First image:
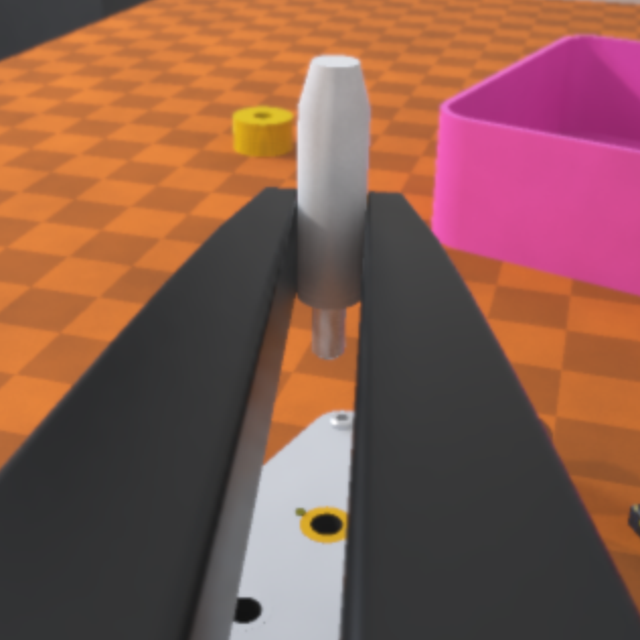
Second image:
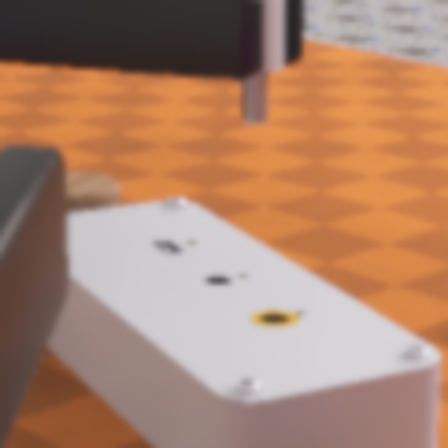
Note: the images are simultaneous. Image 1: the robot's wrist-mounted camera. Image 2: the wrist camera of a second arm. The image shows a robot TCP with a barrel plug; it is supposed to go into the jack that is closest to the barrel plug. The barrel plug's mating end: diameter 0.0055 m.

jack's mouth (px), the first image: (326,524)
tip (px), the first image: (327,353)
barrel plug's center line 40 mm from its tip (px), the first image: (334,120)
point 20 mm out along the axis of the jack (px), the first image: (329,435)
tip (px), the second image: (254,122)
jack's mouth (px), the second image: (274,318)
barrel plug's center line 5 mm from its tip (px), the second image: (255,97)
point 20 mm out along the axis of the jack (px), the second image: (275,224)
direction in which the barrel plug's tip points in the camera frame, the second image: [-0.02, 0.95, 0.31]
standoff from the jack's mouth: 39.9 mm
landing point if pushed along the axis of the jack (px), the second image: (253,312)
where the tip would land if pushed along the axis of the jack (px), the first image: (323,544)
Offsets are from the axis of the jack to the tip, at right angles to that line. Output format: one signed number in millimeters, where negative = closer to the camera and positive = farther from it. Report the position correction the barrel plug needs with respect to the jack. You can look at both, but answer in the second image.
-3.2
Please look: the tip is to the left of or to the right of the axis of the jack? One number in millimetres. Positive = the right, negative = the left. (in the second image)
-4.3
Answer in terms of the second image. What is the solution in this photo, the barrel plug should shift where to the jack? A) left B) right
B
